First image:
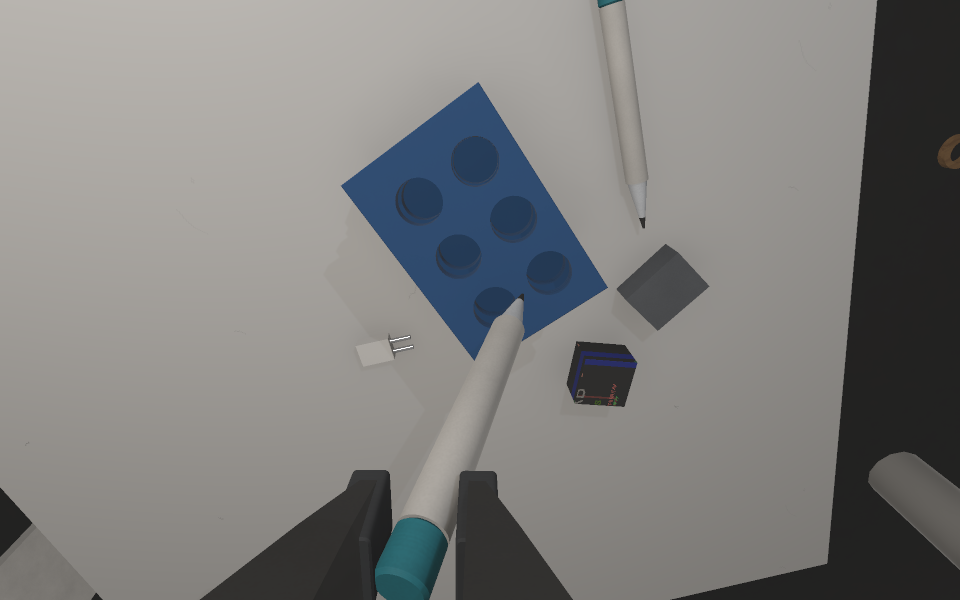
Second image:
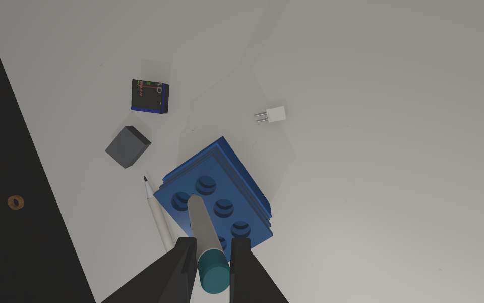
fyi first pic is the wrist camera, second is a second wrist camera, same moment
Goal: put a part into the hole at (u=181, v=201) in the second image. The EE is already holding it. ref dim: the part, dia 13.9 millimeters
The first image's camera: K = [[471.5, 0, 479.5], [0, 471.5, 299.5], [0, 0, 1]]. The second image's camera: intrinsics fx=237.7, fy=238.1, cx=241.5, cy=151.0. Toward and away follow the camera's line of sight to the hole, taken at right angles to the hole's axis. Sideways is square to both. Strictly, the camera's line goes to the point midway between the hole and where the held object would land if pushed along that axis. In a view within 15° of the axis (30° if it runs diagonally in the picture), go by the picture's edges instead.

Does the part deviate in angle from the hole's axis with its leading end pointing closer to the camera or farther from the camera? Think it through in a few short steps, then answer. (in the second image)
Leading end at (192, 194)
50 mm back along its center line: (197, 210)
If it were straight, that would be at (180, 221)
The difference has a component of 15.6 px closer to the camera
At about 1.11 px/mm, that's 15.6 / 1.11 = 14.1 mm
Its back end leans asin(14.1 / 50) = 16° that way, so its leading end points farther from the camera
Final answer: farther
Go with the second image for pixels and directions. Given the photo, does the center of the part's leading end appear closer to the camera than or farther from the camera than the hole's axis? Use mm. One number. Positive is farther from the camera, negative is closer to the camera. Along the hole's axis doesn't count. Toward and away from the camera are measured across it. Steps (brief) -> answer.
The second image: leading end at (192, 194), hole at (181, 201)
The first image: leading end at (522, 294), hole at (549, 273)
Let g be the gap along the axis, d the offset away from the second image's camera, and s the offset to the right in the second image
s ≈ 6.9 mm
In the second image it looks -11.2 mm out along the axis: 0.51 g + 0.86 d - 0.02 s = -11.2
In the first image it looks 2.8 mm out along the axis: 0.3 g - 0.52 d - 0.8 s = 2.8
Solving: g = 2.7 mm, d = -14.5 mm
Final answer: -14.5
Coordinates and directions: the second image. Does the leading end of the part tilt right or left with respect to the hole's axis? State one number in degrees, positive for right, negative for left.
-9
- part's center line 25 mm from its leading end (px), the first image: (511, 321)
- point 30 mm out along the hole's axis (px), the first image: (559, 292)
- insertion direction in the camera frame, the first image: [0.00, -0.32, 0.95]
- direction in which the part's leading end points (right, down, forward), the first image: [0.27, -0.47, 0.84]
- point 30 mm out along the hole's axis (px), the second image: (173, 217)
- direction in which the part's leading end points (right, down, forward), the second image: [-0.27, -0.08, 0.96]
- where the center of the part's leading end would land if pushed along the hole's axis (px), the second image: (193, 192)
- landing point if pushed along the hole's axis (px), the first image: (522, 292)
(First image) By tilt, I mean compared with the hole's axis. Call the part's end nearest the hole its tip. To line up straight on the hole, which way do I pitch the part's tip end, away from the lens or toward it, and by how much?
Away from the lens, 3°
